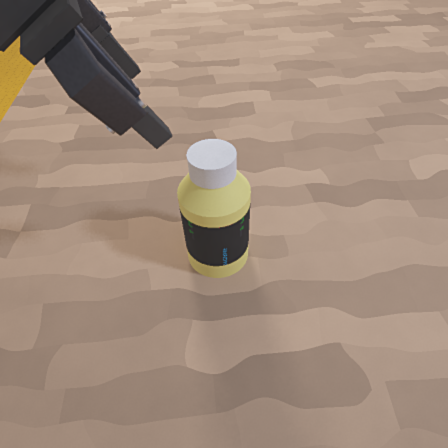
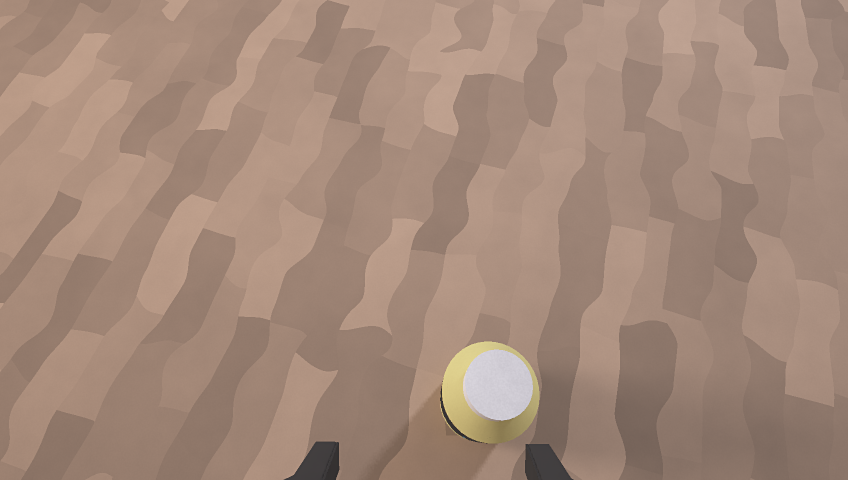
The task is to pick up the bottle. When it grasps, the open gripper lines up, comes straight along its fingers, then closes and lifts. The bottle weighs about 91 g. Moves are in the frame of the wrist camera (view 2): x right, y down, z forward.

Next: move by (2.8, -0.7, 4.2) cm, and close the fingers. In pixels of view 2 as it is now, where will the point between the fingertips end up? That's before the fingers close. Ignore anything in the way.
(493, 395)

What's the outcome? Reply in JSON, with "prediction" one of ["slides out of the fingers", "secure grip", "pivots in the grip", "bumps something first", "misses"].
{"prediction": "secure grip"}
